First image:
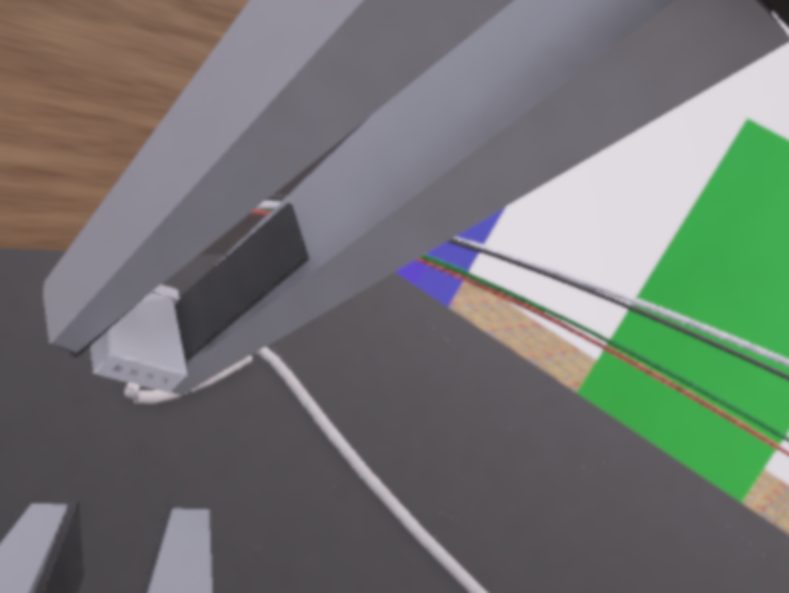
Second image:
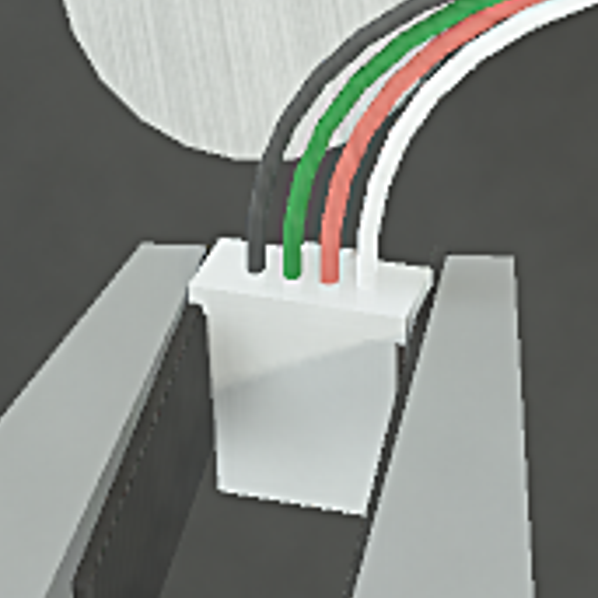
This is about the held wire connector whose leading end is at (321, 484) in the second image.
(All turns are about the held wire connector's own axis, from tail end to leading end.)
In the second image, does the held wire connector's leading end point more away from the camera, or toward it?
away
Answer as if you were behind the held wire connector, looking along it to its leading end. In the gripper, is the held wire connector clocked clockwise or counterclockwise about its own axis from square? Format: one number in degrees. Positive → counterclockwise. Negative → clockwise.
-9
